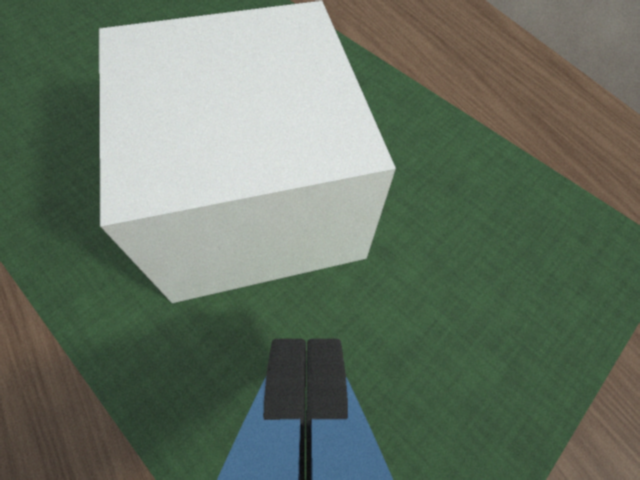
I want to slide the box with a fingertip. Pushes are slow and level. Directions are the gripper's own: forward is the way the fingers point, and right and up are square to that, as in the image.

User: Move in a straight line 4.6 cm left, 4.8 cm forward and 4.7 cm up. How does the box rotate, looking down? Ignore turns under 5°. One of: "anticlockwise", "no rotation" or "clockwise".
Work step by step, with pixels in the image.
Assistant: The push goes from (306, 367) to (183, 177).
In the image, it goes mostly up.
The center of mass is at (245, 154). Projected to the push's height, it's at (247, 162).
The push's line passes left of the center of mass.
Pushing up, left of the center of mass, turns it clockwise.
Answer: clockwise

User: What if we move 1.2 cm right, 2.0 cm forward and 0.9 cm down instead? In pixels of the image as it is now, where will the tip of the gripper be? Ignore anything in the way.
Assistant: (339, 353)

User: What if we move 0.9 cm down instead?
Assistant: (306, 392)
